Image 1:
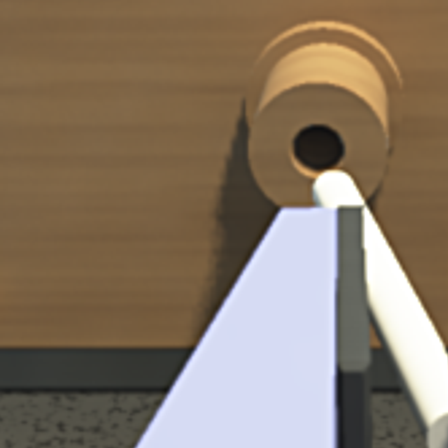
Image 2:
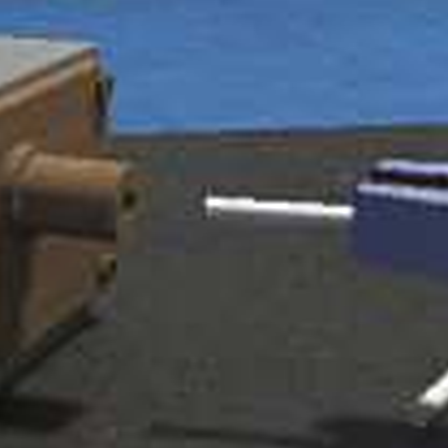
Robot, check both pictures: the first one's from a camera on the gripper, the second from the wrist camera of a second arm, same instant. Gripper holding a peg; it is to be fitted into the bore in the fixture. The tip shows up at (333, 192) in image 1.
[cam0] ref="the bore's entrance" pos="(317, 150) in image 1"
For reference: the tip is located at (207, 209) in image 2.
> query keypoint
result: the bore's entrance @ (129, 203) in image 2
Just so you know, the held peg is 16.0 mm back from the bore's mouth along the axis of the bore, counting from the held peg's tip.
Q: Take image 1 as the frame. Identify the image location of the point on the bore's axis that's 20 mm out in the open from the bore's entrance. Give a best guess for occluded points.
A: (310, 203)
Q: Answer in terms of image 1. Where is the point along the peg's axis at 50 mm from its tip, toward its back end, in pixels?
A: (433, 389)
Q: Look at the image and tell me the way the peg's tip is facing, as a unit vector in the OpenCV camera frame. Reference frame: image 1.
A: [-0.15, -0.36, 0.92]
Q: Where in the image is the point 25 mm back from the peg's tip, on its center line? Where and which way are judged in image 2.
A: (333, 217)
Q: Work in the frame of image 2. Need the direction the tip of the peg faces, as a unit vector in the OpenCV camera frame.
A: [-0.97, -0.03, 0.23]
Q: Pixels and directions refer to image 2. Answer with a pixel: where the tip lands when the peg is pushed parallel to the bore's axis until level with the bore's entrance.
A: (133, 201)
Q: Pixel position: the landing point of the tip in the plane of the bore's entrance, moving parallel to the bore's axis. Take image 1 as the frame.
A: (337, 151)
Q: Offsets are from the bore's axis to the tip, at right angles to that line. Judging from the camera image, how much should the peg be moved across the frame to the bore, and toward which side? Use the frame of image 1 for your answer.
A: 2 mm toward the left
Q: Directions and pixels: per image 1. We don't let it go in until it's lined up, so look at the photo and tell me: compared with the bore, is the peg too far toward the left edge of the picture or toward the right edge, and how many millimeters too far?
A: Toward the right edge, 2 mm
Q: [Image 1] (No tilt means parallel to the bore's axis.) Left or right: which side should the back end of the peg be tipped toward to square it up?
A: Left
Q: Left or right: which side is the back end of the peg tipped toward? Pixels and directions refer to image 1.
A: Right
